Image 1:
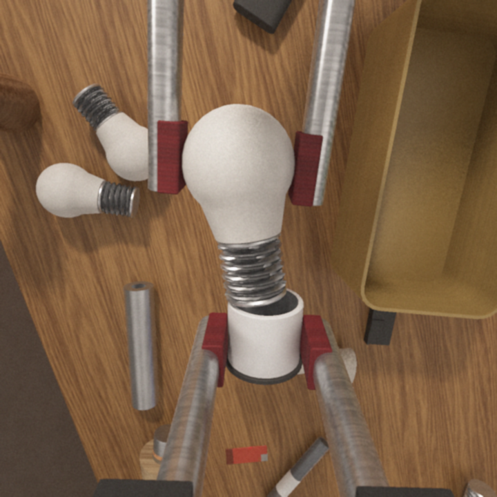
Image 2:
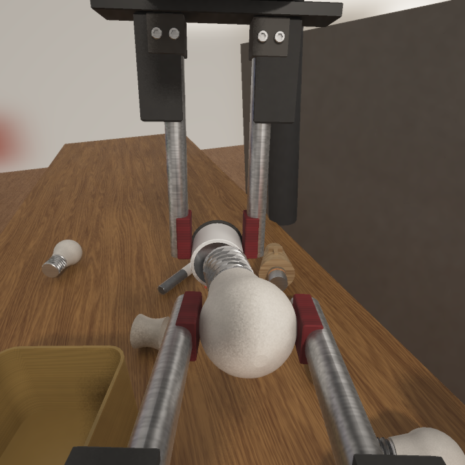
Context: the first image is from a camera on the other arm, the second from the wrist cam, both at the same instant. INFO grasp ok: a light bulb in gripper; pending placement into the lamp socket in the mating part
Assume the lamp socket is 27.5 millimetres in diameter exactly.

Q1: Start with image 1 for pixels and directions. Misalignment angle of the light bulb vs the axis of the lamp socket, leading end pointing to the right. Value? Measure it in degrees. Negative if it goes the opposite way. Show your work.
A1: Leading end at (256,294)
50 mm back along its center line: (239,172)
If it were straight, that would be at (259,172)
The difference has a component of 20.5 px to the left
At about 2.68 px/mm, that's 20.5 / 2.68 = 7.6 mm
Its rear end leans asin(7.6 / 50) = 9° that way, so its leading end points to the right
So: +9

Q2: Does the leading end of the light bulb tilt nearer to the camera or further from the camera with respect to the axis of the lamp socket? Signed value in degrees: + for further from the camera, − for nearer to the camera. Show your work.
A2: If it were straight, the light bulb would be seen about 64° from end-on
It's seen about 67° from end-on
Its rear end leans 67 - 64 = 3° further from the camera, so its leading end points nearer to the camera
So: -3

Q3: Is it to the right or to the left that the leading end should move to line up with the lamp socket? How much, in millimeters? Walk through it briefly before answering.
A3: Leading end at (256,294), lamp socket at (265,299)
Gap along the axis ≈ 2.6 mm
Pushed straight in, it lands at (256,300)
Its miss has a component of 9.2 px to the left
Scale that way ≈ 2.41 px/mm
Offset = 9.2 / 2.41 = 3.8 mm
So: 3.8 mm right
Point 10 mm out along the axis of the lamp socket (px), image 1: (266,277)
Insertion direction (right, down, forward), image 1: [-0.02, 0.95, 0.32]
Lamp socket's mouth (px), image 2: (217,264)
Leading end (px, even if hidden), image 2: (224,265)
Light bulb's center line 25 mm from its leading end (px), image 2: (234,289)
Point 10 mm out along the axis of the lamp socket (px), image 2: (218,272)
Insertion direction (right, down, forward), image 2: [-0.05, -0.35, 0.93]
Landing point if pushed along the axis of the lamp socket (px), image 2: (224,262)

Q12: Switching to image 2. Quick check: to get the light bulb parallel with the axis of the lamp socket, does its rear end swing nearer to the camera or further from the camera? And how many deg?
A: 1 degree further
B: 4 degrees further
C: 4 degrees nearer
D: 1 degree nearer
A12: C

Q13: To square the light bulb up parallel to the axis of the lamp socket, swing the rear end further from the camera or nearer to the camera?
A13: Nearer
